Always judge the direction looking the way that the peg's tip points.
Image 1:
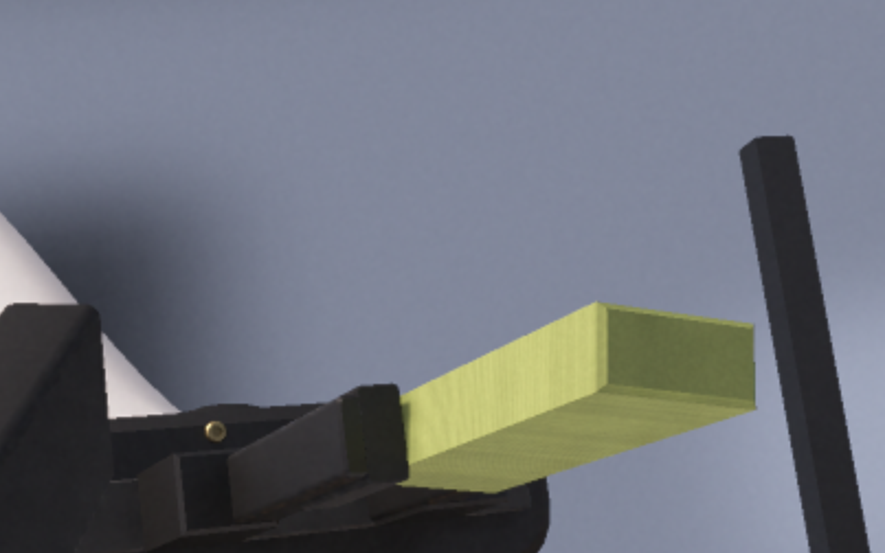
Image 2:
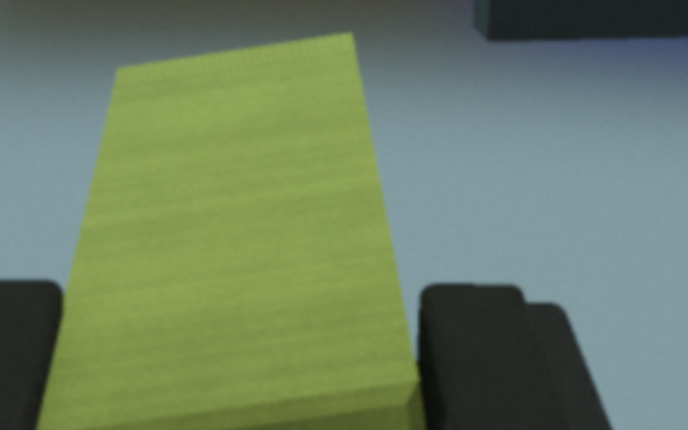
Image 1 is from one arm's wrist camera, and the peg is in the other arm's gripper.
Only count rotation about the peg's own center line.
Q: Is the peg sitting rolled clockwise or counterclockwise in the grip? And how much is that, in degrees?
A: Counterclockwise, 10°
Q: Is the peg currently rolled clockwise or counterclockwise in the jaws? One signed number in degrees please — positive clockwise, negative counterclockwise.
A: -10
